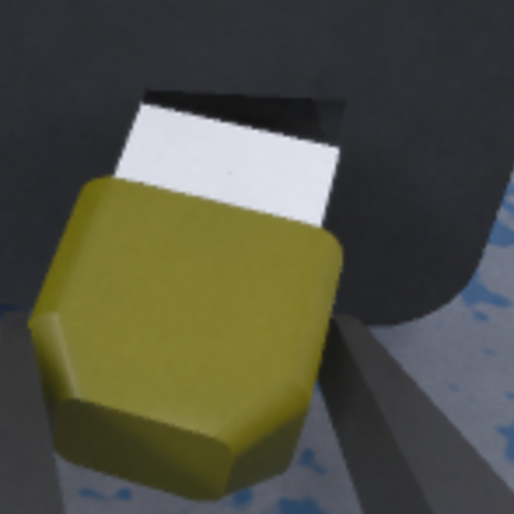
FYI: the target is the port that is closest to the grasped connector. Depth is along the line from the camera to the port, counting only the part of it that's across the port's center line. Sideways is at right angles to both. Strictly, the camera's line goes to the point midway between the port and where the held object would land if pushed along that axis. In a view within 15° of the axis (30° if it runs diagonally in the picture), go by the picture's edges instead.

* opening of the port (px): (235, 140)
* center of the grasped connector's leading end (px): (230, 161)
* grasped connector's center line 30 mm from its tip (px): (160, 387)
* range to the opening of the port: 15.4 cm
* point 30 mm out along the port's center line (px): (282, 333)
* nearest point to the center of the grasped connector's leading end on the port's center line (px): (239, 157)
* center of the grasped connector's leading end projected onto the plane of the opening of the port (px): (226, 145)
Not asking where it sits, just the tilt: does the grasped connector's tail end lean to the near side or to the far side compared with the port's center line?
far side
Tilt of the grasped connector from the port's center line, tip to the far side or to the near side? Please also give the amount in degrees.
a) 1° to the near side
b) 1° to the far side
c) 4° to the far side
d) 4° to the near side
d
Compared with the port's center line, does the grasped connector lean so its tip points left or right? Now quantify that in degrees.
right, 20°
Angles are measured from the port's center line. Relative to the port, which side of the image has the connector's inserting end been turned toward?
Right
